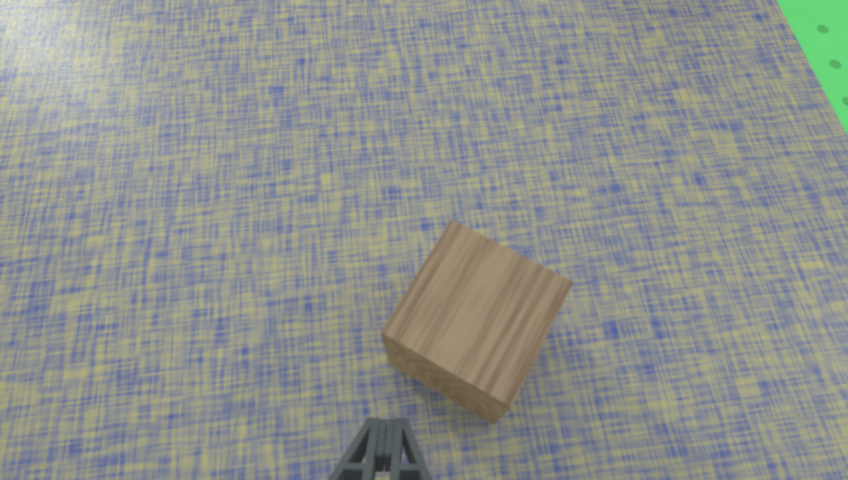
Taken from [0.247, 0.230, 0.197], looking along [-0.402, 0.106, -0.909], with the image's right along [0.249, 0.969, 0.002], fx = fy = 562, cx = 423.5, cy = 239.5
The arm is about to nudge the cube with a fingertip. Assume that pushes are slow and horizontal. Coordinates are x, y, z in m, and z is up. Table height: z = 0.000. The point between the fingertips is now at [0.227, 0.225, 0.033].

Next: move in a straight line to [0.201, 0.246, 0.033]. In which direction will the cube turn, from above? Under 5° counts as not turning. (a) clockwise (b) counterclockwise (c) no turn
a

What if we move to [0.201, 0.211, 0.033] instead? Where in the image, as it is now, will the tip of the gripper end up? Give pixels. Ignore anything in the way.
[319, 350]

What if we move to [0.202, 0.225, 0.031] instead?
[368, 340]

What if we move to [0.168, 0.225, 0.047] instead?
[340, 218]

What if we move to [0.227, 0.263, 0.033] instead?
[516, 392]

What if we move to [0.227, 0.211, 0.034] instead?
[337, 439]
